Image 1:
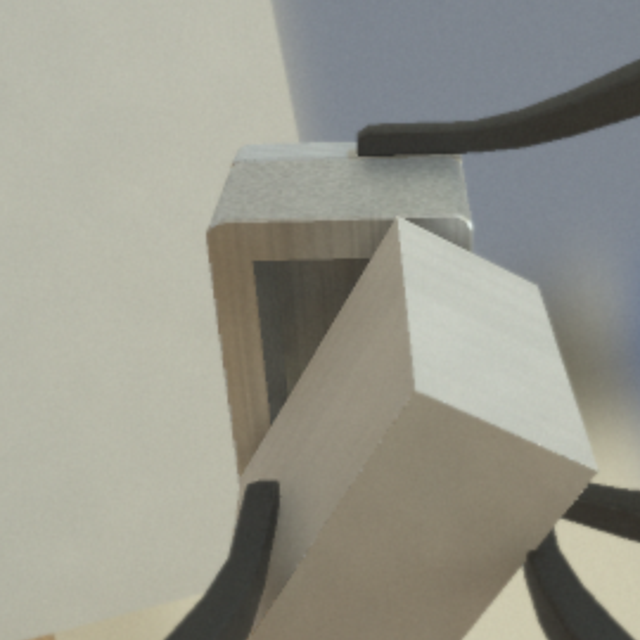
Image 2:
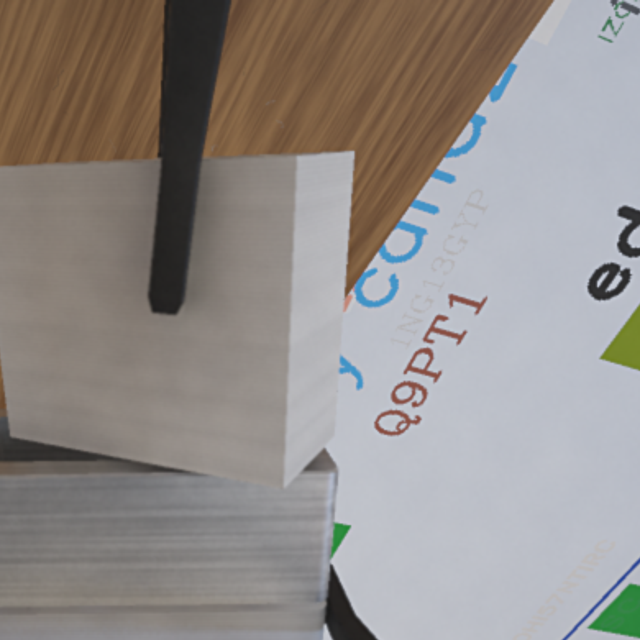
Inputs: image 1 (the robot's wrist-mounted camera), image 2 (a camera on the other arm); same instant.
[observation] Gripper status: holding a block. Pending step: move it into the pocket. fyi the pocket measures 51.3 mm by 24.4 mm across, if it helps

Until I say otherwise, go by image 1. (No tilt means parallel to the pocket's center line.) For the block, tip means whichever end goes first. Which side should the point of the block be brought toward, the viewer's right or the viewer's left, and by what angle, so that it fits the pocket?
The viewer's right, 2°
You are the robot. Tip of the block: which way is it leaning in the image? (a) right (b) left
b
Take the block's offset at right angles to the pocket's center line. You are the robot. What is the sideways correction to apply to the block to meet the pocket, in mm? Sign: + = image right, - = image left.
-4 mm
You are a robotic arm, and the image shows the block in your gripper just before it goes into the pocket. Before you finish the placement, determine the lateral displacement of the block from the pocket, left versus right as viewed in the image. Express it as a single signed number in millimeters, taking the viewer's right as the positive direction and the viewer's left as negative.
+4 mm
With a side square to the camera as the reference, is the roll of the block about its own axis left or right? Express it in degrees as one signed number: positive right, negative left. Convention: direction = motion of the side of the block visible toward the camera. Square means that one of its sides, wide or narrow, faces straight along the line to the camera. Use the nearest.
31
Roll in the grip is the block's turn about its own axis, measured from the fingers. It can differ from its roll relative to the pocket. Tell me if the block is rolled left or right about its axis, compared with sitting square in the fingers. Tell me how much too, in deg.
31° right
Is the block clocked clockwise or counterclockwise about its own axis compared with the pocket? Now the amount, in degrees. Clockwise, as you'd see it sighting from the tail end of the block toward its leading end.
31° clockwise
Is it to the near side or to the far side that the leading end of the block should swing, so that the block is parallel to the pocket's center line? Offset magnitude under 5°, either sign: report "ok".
ok
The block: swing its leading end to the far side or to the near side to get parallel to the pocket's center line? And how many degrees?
1° to the far side
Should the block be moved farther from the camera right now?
Yes
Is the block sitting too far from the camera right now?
No
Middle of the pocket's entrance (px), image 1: (351, 414)
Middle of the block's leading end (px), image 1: (382, 386)
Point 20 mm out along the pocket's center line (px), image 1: (345, 495)
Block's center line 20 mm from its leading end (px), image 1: (386, 469)
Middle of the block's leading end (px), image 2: (168, 436)
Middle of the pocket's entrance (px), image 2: (134, 435)
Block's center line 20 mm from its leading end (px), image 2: (164, 316)
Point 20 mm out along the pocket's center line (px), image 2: (132, 319)
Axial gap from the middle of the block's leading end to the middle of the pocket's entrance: 1 mm
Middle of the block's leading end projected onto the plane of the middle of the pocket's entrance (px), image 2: (168, 444)
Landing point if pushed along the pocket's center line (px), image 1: (382, 381)
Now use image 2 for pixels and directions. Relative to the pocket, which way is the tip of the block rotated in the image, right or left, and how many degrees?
Right, 2 degrees
